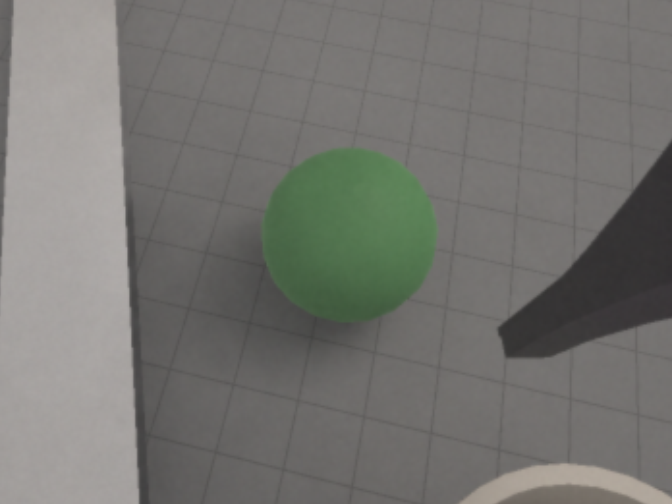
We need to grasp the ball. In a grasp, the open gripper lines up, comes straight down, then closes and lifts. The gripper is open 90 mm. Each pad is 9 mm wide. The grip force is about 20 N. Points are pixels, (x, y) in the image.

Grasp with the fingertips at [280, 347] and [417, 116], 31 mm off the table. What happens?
It's held firmly, and lifts cleanly.
